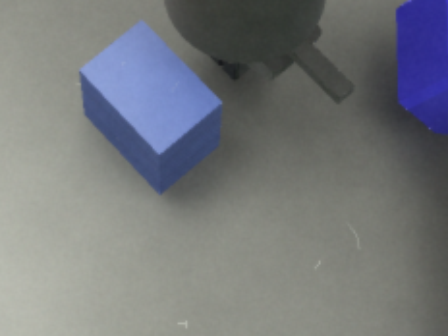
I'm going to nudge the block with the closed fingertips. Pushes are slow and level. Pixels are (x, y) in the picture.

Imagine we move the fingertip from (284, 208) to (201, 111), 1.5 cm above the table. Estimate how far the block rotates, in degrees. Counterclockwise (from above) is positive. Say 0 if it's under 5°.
29
